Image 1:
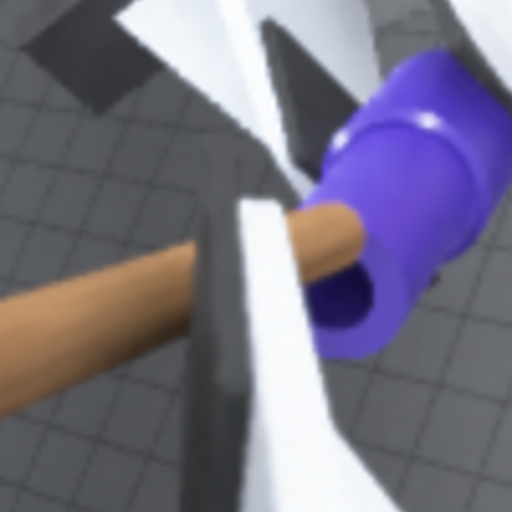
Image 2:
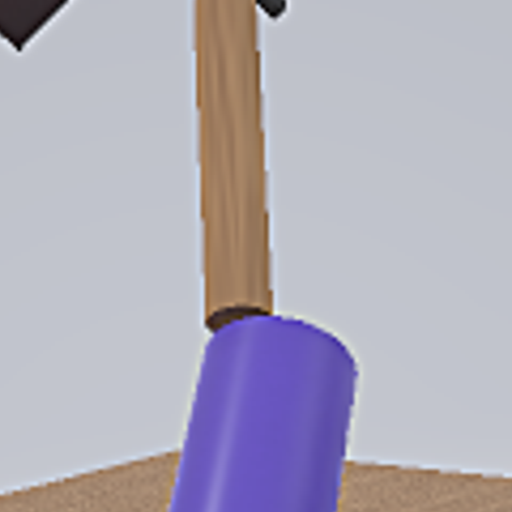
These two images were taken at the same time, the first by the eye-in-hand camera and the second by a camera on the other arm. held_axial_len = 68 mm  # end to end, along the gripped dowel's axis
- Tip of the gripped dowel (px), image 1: (332, 235)
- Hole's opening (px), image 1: (331, 289)
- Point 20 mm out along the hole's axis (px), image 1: (246, 403)
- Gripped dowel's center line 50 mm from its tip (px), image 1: (92, 324)
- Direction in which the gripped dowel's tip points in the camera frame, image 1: [0.39, -0.06, 0.92]
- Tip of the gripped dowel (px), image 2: (239, 322)
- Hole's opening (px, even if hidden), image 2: (280, 368)
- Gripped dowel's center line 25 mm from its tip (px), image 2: (227, 48)
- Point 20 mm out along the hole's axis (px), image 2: (315, 184)
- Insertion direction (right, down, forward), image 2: [-0.17, 0.85, -0.50]
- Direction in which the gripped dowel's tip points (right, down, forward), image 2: [0.04, 0.95, -0.32]
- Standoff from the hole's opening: 0.0009 m
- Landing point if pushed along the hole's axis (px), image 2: (237, 331)
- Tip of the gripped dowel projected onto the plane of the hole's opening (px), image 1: (335, 230)
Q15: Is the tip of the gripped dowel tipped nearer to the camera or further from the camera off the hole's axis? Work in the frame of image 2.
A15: Further
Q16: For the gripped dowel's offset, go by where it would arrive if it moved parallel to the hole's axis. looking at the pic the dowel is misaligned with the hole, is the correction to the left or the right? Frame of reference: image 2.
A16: to the right
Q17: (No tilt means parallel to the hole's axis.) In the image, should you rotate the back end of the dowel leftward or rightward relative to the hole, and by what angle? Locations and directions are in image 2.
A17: Rightward, 13°
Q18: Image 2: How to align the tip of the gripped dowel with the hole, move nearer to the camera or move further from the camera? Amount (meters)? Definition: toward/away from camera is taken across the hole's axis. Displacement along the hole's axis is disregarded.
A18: Further, 0.0033 m
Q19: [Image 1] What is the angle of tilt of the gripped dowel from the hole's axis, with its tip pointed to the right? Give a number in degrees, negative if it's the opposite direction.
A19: -1
